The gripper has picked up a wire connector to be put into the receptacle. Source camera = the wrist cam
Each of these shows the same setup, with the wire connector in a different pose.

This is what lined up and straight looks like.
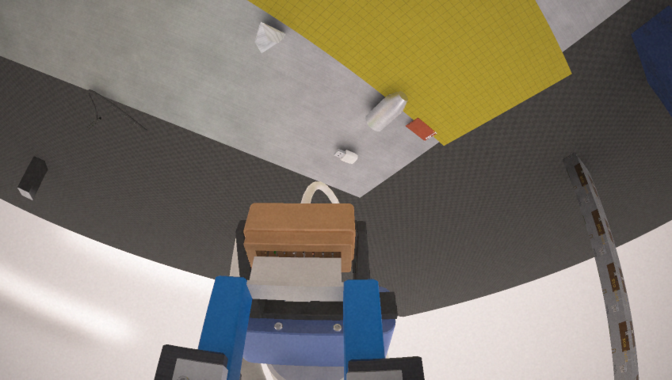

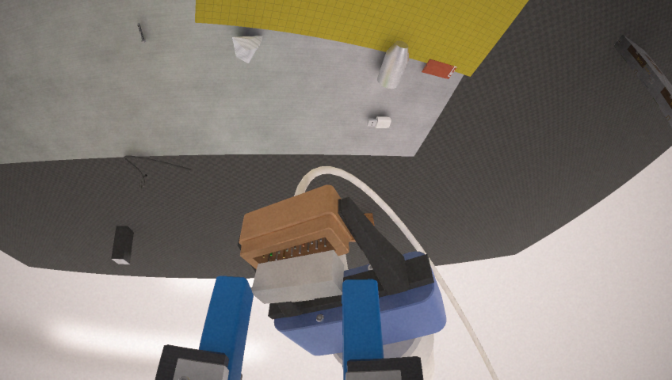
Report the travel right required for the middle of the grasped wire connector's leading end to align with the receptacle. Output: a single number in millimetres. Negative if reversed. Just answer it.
-3.1
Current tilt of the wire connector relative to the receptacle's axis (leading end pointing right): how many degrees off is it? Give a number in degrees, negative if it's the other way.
6.2
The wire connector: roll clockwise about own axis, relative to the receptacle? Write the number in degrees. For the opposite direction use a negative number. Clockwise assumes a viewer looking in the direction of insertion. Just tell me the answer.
1.0
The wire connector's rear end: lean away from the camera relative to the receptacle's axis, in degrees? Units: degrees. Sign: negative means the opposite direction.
-1.0
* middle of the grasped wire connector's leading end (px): (299, 264)
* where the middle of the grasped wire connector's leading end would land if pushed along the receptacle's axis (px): (300, 253)
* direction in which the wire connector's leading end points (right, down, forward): [0.07, -0.68, 0.73]

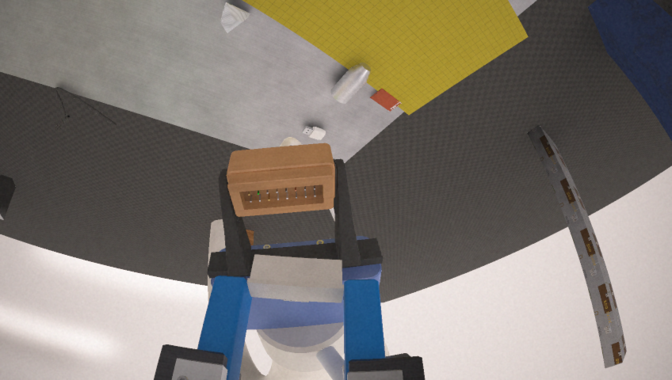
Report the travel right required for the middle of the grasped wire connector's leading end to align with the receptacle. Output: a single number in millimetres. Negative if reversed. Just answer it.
-5.8
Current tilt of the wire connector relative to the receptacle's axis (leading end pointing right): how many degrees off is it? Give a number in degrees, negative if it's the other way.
7.6
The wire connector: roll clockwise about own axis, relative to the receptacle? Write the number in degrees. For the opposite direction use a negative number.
4.6
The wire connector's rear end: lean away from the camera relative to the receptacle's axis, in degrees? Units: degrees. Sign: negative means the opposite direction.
-0.8
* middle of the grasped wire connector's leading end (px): (298, 264)
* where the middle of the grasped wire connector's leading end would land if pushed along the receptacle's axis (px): (295, 222)
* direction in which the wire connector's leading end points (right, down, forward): [0.00, -0.65, 0.76]

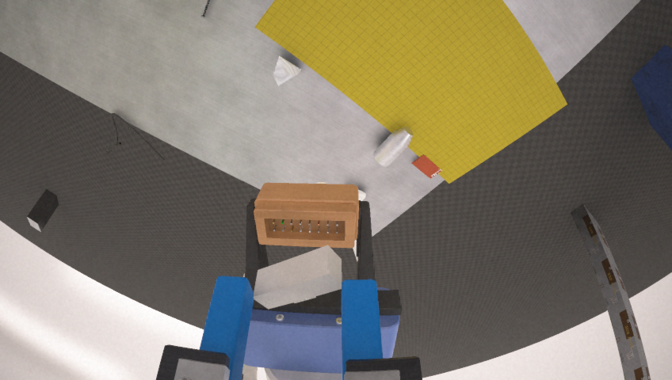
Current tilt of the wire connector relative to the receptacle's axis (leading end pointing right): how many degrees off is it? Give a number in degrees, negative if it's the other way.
-4.7
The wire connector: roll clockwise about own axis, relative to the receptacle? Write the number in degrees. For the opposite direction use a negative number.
-30.3
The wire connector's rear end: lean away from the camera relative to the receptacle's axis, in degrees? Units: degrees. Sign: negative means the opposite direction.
10.9
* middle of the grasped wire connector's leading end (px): (298, 264)
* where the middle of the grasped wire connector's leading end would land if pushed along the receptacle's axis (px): (302, 241)
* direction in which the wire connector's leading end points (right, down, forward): [0.00, -0.65, 0.76]

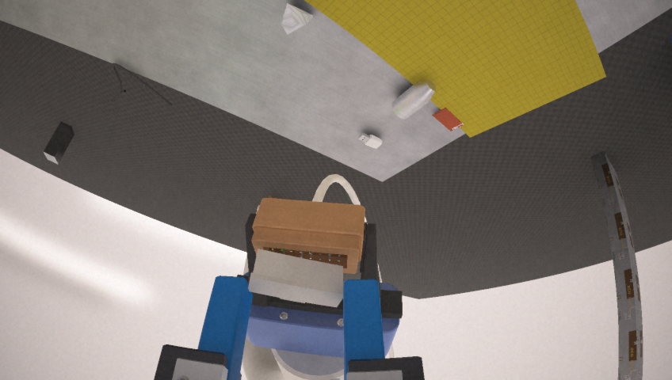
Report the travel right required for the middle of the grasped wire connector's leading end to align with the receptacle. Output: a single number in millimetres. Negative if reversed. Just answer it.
2.3
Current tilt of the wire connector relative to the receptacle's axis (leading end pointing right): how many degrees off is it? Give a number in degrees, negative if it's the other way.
-5.1
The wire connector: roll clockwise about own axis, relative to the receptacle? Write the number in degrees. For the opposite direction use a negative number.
17.8
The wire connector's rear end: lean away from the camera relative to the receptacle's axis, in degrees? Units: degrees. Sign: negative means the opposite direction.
-5.5
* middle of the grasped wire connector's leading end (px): (298, 264)
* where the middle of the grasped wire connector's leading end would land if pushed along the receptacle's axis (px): (300, 256)
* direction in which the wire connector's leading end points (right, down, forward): [0.00, -0.65, 0.76]

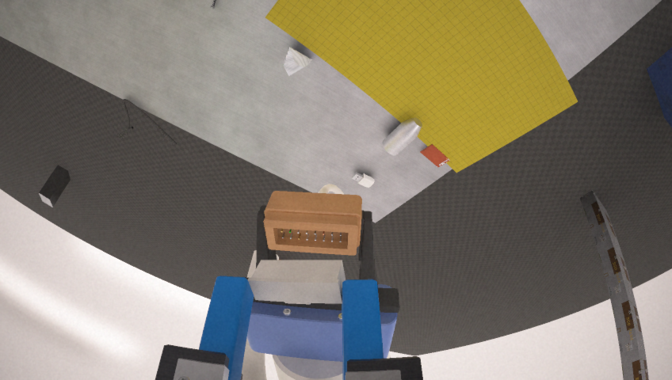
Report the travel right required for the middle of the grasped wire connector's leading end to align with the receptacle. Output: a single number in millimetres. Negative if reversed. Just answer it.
0.6
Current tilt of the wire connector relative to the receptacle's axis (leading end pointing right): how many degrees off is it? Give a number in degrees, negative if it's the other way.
6.4
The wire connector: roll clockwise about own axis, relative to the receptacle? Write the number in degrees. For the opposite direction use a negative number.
-10.1
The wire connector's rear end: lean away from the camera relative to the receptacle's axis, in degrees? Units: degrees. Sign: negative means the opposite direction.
-6.1
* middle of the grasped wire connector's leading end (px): (302, 269)
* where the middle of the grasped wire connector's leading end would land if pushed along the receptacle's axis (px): (310, 234)
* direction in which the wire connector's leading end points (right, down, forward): [0.17, -0.44, 0.88]

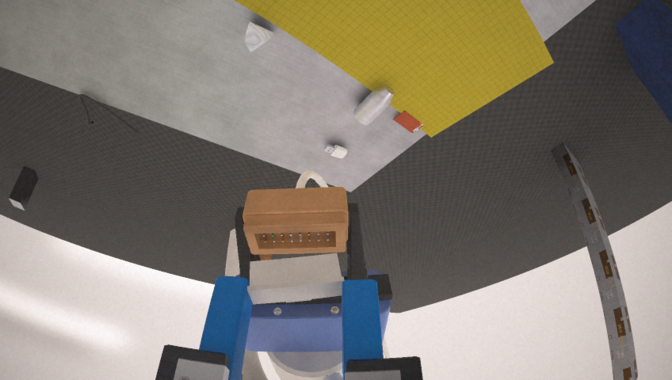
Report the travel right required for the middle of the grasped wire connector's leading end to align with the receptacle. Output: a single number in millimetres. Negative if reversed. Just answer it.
0.0
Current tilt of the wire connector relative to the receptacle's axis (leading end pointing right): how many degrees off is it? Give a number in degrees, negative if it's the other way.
-5.8
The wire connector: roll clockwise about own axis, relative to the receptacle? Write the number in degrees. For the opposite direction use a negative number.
0.5
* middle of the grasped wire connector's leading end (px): (294, 264)
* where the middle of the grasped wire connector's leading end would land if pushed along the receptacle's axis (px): (295, 240)
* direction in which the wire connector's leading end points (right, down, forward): [-0.15, -0.65, 0.75]

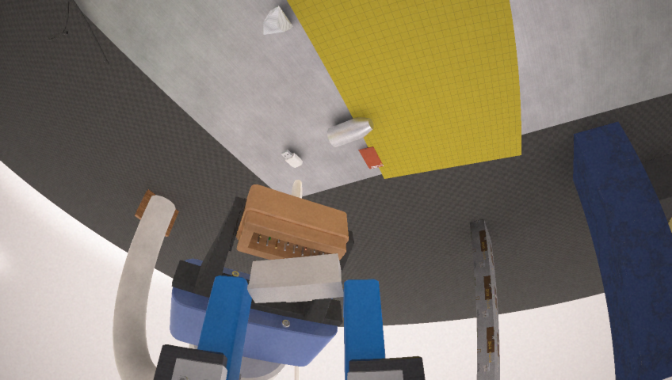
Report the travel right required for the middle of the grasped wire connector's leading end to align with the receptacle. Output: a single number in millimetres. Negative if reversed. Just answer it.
-3.1
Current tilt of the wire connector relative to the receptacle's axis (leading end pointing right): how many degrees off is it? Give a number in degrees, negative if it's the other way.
0.0
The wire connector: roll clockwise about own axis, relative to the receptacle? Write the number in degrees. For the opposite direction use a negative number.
-32.1
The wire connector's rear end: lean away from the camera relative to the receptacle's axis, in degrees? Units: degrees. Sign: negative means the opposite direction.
0.0
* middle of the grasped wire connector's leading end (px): (296, 265)
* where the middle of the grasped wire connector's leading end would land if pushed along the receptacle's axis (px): (297, 252)
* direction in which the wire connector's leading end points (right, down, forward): [-0.04, -0.63, 0.77]
